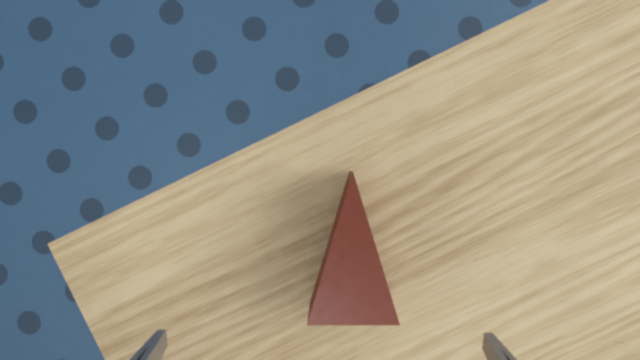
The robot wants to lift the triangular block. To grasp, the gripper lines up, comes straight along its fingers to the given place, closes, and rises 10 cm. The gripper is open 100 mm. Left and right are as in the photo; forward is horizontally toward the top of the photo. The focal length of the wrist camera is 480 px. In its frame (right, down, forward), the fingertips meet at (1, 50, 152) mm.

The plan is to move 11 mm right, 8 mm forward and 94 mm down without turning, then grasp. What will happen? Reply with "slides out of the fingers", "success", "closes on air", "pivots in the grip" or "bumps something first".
success

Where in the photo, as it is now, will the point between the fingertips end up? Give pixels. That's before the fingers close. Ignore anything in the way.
(347, 257)

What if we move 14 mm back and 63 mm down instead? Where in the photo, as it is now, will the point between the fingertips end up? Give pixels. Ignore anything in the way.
(324, 319)

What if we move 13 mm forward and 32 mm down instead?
(324, 274)

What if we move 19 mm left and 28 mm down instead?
(273, 311)
